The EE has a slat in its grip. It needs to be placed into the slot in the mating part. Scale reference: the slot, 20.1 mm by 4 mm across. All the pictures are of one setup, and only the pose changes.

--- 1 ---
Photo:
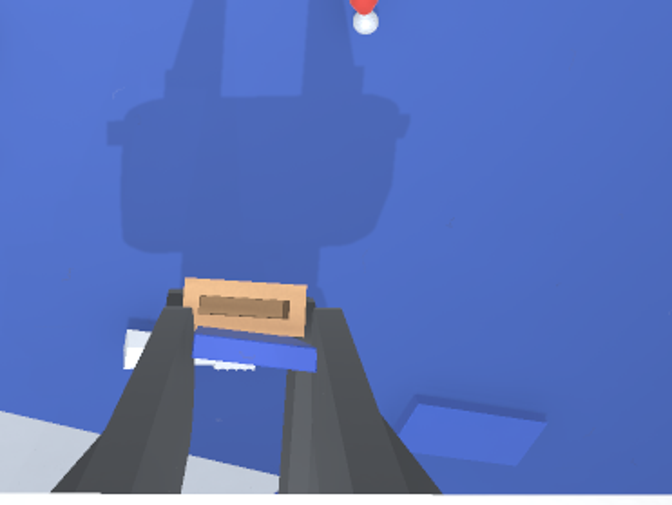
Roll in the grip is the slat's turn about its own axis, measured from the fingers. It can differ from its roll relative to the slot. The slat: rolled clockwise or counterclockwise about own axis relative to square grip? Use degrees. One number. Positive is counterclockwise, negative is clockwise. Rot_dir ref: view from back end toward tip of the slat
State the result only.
-6
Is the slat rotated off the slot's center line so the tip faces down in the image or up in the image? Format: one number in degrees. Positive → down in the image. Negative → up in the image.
0
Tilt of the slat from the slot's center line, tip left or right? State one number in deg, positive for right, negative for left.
0
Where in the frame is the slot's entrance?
[244, 307]
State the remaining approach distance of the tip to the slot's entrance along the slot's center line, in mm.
Hard to tell from nearly end-on: probably 3 to 25 mm. A look from the side would help.

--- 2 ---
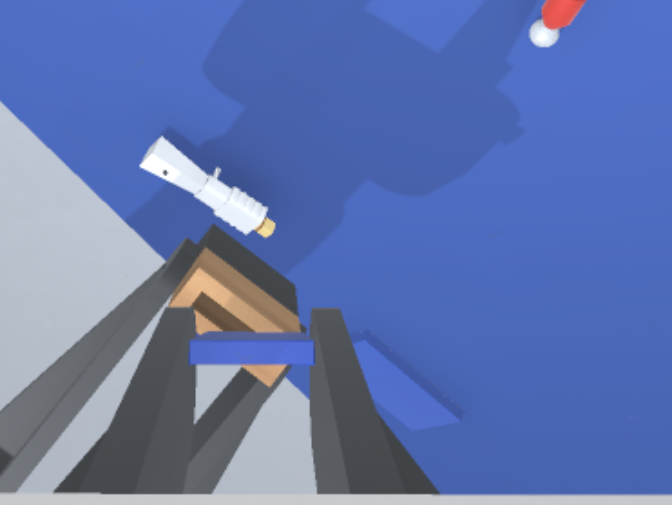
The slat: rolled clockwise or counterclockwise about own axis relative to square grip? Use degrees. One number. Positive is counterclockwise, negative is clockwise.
0
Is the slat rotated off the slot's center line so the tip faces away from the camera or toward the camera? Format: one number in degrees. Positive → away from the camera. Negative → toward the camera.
+16
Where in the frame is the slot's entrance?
[234, 327]
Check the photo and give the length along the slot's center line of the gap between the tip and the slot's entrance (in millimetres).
2 mm

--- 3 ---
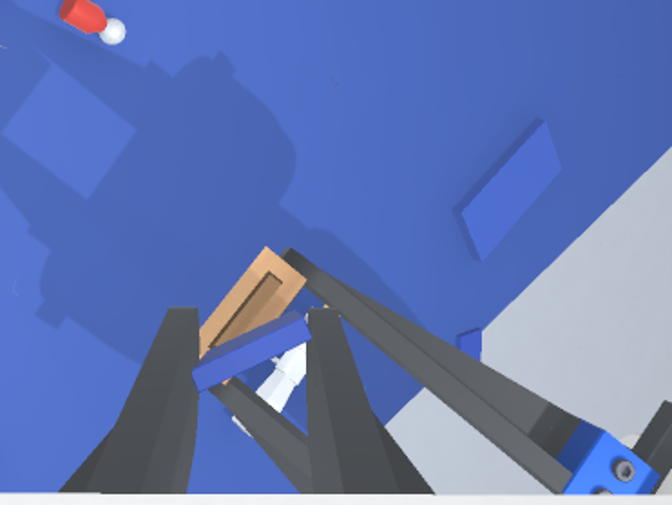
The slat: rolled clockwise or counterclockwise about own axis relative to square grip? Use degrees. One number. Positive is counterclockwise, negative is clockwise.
+25
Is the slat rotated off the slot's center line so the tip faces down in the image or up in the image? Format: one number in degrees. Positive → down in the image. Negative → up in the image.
-2
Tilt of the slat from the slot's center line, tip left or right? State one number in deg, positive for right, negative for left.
-1
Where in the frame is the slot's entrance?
[245, 314]
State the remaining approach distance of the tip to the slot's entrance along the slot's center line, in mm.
Hard to tell from nearly end-on: probably 0 to 13 mm. A look from the side would help.

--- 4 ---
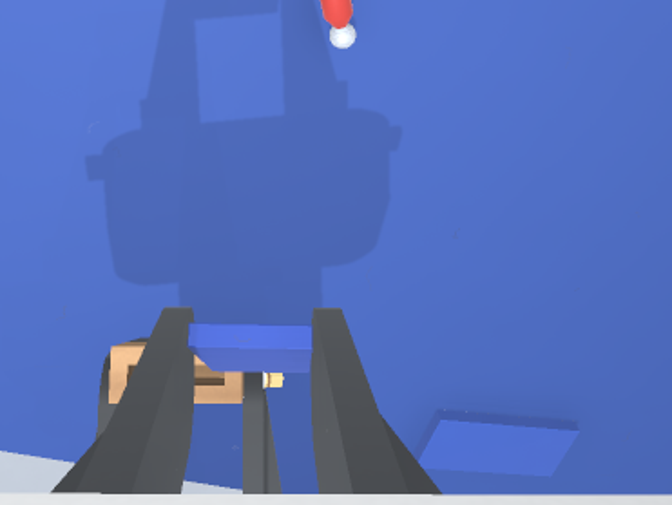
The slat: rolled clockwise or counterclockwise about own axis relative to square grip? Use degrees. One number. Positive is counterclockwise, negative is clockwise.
-1
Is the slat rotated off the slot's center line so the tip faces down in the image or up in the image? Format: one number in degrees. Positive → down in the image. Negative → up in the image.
+9
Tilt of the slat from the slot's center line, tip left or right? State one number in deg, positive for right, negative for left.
+2
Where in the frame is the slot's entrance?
[175, 375]
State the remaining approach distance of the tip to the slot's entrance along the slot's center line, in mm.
Hard to tell from nearly end-on: probably 0 to 13 mm. A look from the side would help.

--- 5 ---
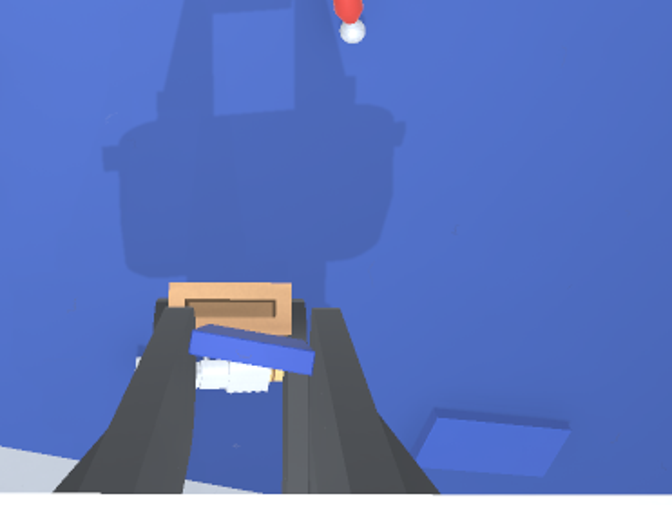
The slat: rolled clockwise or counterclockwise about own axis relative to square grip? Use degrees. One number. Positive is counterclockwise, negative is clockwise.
-9
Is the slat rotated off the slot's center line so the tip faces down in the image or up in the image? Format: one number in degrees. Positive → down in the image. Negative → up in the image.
-2
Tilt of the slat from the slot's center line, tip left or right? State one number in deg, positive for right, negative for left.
+2
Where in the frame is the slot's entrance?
[230, 308]
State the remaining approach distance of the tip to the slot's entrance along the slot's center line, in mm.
Hard to tell from nearly end-on: probably 2 to 24 mm. A look from the side would help.

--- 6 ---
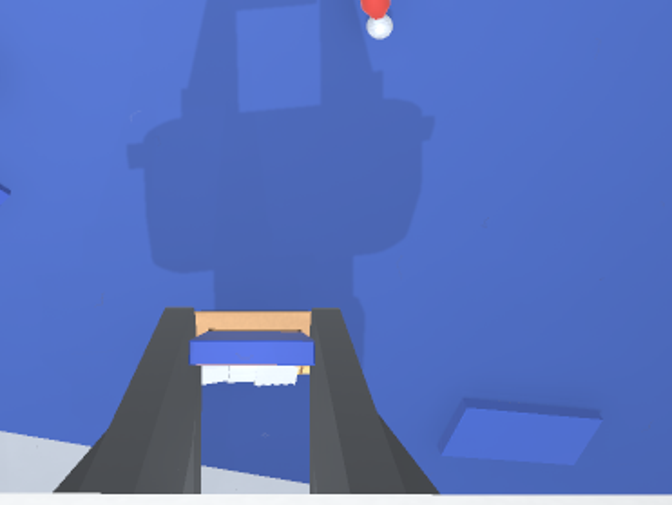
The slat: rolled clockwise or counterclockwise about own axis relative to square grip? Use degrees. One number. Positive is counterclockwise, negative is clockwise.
0
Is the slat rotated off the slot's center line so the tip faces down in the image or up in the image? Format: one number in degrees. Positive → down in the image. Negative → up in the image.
0
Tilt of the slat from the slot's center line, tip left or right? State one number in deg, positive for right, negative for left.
0
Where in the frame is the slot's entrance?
[254, 338]
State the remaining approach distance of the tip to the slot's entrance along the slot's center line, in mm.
Hard to tell from nearly end-on: probably 0 to 21 mm. A look from the side would help.

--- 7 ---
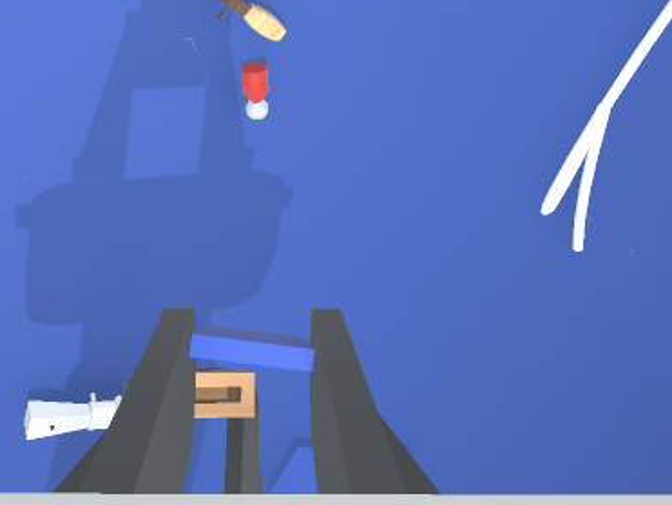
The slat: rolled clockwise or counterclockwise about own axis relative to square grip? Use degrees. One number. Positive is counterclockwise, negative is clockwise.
-7
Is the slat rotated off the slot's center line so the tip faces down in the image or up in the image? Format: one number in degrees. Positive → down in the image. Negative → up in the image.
-2
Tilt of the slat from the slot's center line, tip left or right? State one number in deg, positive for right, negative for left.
+13
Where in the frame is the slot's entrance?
[203, 395]
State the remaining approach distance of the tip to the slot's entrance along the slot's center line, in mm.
Hard to tell from nearly end-on: probably 47 to 73 mm. A look from the side would help.

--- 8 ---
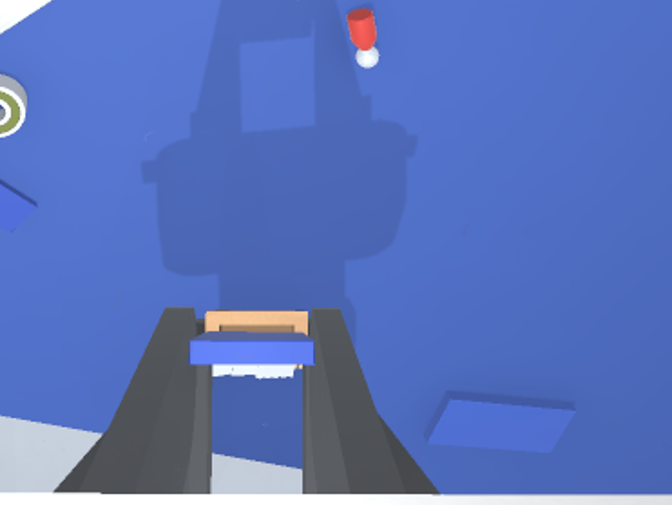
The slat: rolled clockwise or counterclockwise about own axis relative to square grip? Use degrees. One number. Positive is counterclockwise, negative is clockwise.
0
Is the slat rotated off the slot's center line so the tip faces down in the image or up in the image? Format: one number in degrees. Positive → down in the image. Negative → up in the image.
0
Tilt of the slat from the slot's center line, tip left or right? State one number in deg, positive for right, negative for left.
0
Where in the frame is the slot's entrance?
[256, 332]
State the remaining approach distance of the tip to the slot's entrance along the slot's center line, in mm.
Hard to tell from nearly end-on: probably 44 to 70 mm. A look from the side would help.
